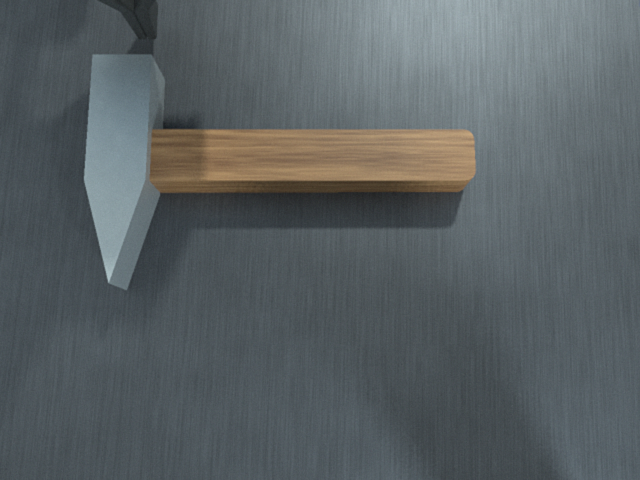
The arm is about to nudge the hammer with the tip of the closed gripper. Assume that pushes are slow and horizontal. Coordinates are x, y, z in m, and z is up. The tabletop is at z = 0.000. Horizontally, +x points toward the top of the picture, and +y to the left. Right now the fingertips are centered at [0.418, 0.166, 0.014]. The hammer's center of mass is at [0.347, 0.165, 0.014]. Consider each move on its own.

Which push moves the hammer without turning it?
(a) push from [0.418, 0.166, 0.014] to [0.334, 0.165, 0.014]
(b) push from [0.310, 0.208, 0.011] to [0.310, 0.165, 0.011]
(a)

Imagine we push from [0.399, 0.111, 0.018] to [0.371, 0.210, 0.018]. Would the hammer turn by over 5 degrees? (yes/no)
yes

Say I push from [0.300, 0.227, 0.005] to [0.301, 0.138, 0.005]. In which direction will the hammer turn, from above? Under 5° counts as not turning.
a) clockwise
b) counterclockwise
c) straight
b

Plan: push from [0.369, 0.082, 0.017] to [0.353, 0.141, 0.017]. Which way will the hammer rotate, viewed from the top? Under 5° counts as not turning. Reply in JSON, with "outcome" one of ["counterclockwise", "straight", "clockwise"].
{"outcome": "clockwise"}

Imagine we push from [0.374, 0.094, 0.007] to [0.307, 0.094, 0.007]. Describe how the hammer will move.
It slides, and turns clockwise by about 40° (seen from above).
